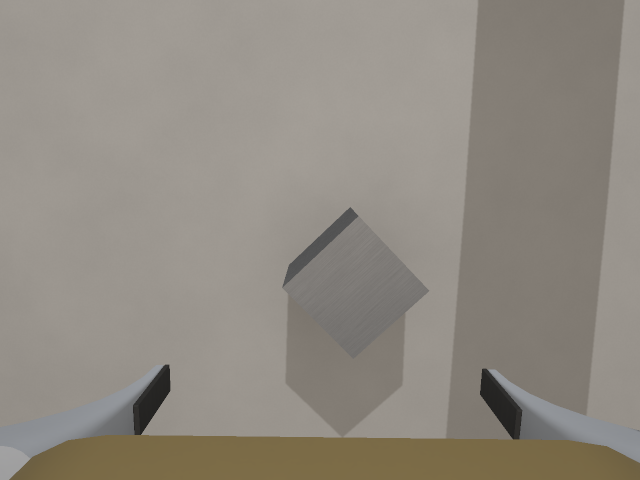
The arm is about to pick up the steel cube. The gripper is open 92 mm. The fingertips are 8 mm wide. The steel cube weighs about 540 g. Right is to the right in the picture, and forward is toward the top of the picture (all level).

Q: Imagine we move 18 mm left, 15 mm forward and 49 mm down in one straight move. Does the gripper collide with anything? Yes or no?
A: Yes

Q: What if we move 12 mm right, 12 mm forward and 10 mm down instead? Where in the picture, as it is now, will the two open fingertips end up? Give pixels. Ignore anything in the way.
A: (217, 325) and (508, 329)

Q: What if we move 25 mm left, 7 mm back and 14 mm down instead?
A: (110, 376) and (387, 379)
